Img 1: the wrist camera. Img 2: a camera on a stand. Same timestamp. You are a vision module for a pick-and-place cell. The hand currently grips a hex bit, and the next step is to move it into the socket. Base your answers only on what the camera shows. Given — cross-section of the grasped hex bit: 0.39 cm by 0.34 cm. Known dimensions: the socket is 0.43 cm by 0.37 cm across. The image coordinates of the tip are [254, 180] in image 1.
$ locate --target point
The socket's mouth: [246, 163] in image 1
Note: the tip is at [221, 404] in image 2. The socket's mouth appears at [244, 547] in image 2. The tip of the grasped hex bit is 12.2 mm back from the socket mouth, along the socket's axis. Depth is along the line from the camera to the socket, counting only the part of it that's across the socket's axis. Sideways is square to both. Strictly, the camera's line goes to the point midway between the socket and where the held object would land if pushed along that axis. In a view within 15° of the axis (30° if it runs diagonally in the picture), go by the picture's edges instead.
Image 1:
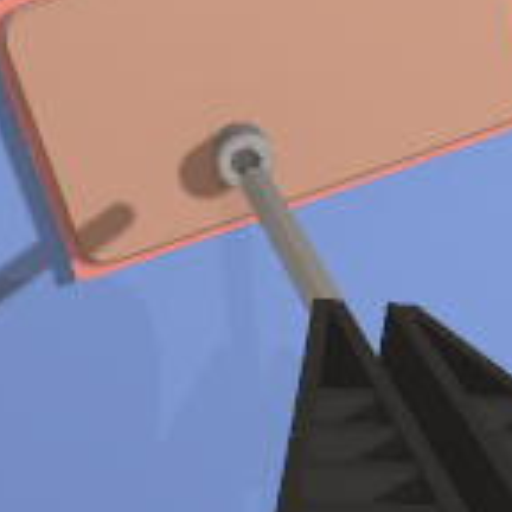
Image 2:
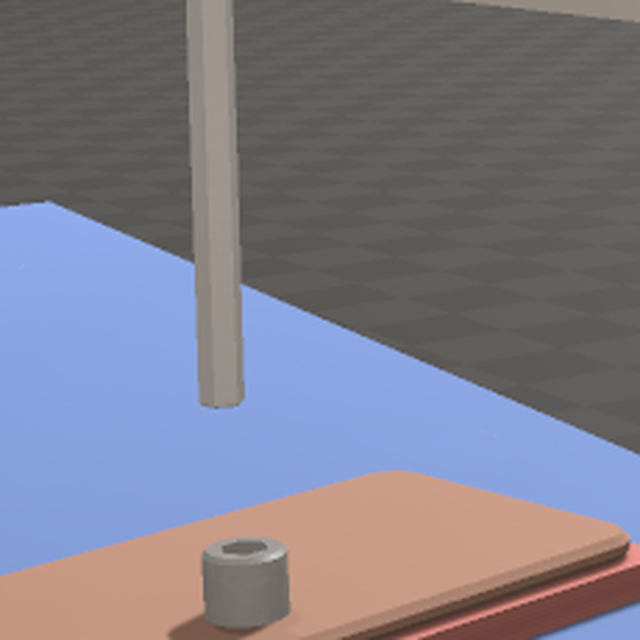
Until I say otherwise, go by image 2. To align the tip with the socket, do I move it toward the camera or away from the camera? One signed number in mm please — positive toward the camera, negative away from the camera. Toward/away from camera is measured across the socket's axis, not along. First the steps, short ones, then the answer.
Image 2: tip at [221, 404], socket at [244, 547]
Image 1: tip at [254, 180], socket at [246, 163]
Let g be the gap along the axis, d the offset away from image 2's camera, and s the offset to the right in image 2
s ≈ -1.2 mm
In image 2 it looks 12.1 mm out along the axis: 0.96 g + 0.29 d = 12.1
In image 1 it looks 2.3 mm out along the axis: 0.33 g - 0.7 d + 0.63 s = 2.3
Solving: g = 12.2 mm, d = 1.4 mm
=> +1.4
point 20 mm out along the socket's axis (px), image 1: [270, 216]
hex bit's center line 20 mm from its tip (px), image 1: [286, 237]
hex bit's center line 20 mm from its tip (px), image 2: [214, 169]
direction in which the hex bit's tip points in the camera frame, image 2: [0.02, 1.00, 0.09]
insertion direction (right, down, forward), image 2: [0.04, 0.99, 0.11]
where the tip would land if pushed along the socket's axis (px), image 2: [229, 544]
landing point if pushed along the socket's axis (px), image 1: [240, 150]
